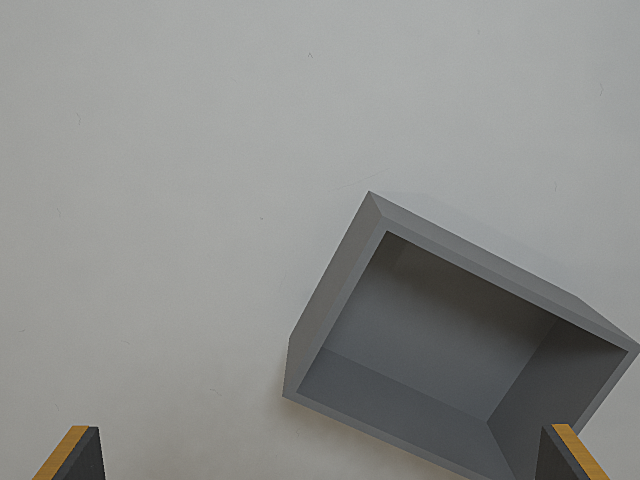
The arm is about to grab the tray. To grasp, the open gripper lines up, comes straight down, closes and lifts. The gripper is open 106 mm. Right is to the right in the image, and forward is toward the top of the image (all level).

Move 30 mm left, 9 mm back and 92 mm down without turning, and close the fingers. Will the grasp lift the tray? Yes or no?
Yes

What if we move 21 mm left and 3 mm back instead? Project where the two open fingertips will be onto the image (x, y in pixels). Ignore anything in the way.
[22, 474] and [451, 473]

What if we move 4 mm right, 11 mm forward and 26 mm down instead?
[149, 368] and [515, 367]

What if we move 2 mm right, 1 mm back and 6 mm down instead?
[121, 453] and [533, 452]
